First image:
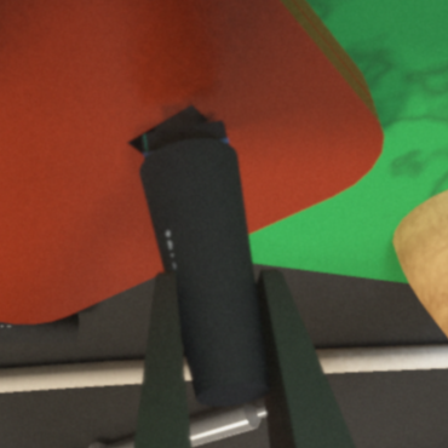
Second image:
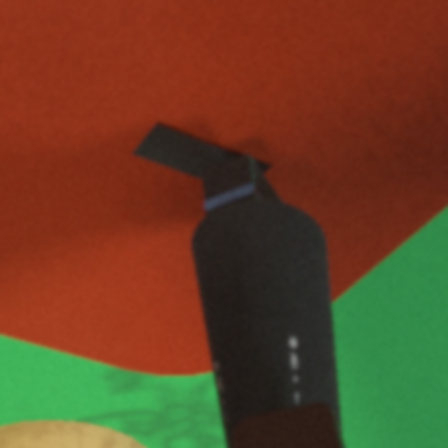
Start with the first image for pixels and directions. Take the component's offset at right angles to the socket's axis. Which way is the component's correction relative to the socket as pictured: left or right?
Left
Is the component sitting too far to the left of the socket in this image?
No
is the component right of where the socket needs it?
yes
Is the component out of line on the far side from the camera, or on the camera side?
On the camera side, 3.6 mm.
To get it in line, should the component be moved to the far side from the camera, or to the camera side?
To the far side from the camera, 3.6 mm.
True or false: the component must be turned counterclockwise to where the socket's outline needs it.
True
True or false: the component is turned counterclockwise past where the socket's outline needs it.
False
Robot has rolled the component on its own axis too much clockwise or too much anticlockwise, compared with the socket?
clockwise
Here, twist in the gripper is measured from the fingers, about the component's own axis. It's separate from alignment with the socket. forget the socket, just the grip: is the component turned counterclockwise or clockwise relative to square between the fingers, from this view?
counterclockwise
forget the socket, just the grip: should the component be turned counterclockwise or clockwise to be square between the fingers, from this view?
clockwise
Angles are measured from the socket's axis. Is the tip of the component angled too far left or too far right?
Too far left
